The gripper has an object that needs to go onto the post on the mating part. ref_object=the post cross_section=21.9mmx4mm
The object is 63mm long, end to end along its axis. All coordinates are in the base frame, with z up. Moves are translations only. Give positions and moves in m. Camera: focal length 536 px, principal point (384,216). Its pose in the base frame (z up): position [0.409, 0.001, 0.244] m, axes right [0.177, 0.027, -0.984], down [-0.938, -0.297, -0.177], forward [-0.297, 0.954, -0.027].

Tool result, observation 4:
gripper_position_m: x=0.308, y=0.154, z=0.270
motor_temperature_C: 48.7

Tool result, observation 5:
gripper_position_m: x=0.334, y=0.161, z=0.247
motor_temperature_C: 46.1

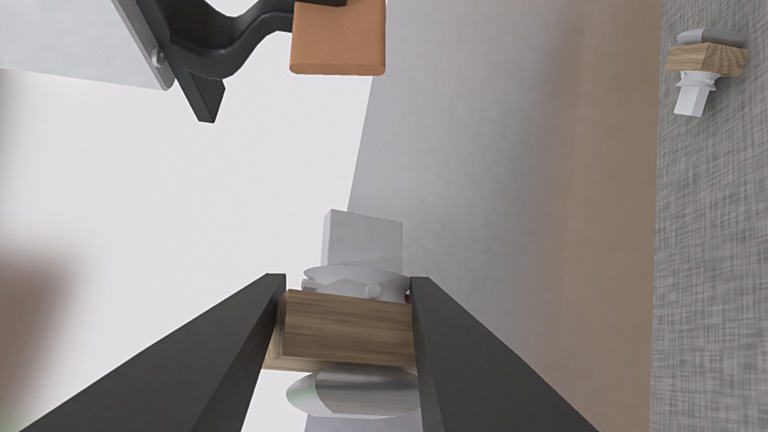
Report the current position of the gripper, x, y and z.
x=0.334, y=0.161, z=0.247
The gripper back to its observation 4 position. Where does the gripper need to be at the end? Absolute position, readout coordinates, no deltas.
x=0.308, y=0.154, z=0.270
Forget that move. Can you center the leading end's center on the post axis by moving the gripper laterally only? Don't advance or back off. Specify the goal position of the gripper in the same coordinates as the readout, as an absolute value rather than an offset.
x=0.378, y=0.108, z=0.257
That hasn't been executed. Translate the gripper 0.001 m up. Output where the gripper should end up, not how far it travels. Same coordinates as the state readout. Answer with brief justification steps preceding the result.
Now at x=0.334, y=0.161, z=0.247
Move by x=0.000, y=0.000, z=0.001
x: 0.334 + 0.000 = 0.334
y: 0.161 + 0.000 = 0.161
z: 0.247 + 0.001 = 0.248
Answer: x=0.334, y=0.161, z=0.248
